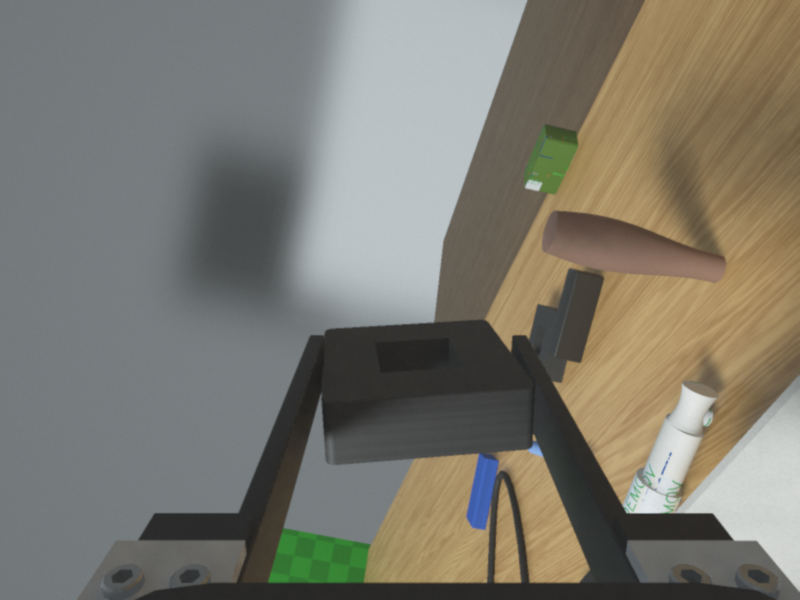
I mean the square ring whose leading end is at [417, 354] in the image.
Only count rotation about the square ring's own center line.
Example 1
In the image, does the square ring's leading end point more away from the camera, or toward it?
toward
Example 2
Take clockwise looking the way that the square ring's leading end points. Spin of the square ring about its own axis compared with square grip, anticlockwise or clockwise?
clockwise
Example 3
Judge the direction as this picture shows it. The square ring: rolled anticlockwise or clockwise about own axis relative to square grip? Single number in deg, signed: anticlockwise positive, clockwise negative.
5.9
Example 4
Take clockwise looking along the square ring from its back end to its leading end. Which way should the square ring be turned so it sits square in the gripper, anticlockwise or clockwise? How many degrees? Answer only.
anticlockwise, 5.9 deg
